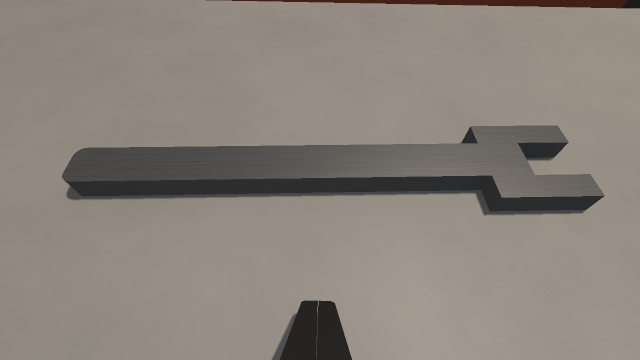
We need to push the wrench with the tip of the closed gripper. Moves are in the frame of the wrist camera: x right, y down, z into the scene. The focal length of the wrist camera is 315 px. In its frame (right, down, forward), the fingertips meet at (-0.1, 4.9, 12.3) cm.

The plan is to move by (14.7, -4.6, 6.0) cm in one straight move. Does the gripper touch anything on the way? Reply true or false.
true

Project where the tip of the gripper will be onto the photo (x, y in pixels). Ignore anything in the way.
(573, 184)

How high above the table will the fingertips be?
-1.1 cm
